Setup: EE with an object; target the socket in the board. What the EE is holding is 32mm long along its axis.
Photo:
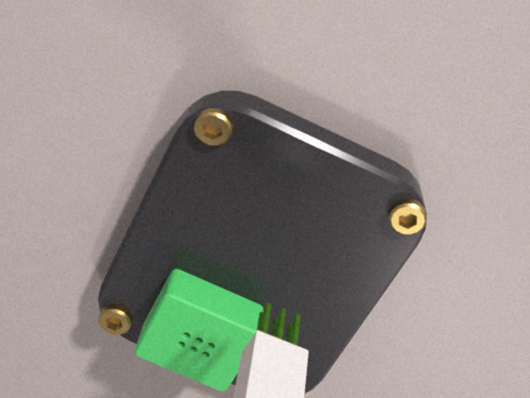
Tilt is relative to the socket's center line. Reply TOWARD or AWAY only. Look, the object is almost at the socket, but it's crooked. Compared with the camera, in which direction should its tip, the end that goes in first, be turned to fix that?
AWAY
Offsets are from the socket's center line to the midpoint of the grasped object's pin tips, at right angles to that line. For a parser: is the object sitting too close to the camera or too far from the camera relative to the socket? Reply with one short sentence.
It is too close to the camera.
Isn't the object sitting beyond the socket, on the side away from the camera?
No
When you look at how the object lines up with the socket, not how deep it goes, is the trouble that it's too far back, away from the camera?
No
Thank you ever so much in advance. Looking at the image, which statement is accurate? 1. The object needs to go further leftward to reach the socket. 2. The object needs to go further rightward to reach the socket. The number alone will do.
1
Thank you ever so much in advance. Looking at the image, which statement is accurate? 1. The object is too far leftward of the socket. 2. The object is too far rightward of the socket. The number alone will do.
2
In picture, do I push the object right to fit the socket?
No
